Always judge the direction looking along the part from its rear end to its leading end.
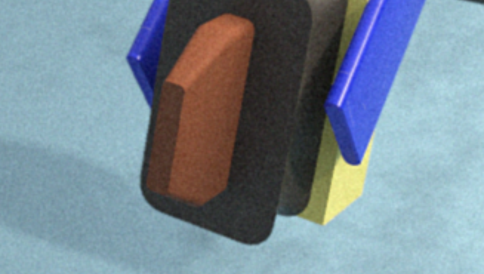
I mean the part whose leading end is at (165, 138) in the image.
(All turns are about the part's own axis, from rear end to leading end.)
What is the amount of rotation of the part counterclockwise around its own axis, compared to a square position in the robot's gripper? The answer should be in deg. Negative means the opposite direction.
+5
